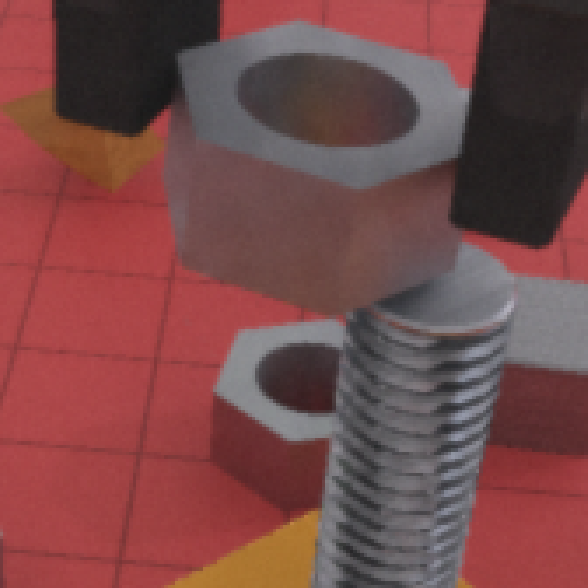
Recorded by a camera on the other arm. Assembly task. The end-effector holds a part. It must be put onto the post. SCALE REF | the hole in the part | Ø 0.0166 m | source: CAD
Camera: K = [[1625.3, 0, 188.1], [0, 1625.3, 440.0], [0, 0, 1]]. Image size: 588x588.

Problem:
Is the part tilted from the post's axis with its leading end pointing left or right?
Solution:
Left
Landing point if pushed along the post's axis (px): (303, 239)
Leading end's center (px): (304, 225)
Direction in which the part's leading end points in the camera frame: [-0.11, 0.75, 0.66]
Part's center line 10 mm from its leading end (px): (321, 133)
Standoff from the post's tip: 1.7 mm
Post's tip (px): (435, 279)
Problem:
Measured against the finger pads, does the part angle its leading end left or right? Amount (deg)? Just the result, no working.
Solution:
3 degrees left
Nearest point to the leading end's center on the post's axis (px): (438, 264)
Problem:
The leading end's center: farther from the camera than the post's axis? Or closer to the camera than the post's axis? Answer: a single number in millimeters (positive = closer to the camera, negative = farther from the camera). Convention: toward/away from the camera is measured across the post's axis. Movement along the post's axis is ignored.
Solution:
-3.7
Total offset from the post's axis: 13.3 mm
